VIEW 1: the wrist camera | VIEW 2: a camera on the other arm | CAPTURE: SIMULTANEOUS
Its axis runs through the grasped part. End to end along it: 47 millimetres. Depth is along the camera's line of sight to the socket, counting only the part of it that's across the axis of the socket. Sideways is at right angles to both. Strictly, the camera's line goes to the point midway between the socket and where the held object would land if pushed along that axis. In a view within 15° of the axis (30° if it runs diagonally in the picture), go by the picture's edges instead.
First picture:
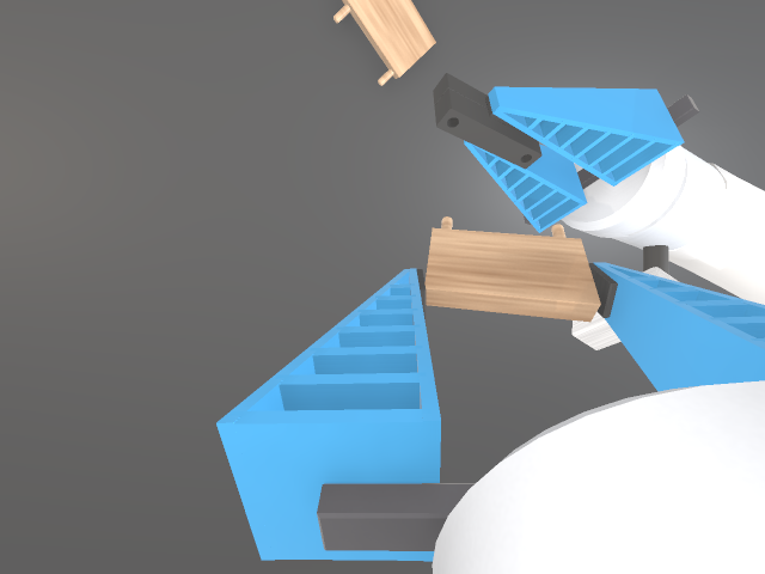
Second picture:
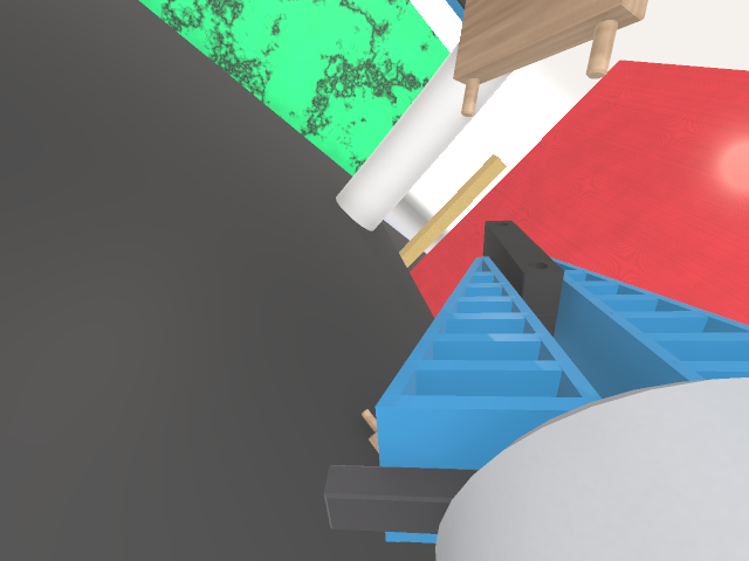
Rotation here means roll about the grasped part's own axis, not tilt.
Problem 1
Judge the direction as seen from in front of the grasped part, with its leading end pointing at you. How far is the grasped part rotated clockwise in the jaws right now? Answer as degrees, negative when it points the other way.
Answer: -1
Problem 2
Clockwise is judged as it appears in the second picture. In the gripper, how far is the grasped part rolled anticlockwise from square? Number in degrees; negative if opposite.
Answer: 1
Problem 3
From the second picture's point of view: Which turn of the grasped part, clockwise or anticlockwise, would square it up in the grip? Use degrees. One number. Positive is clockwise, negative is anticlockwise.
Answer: 1
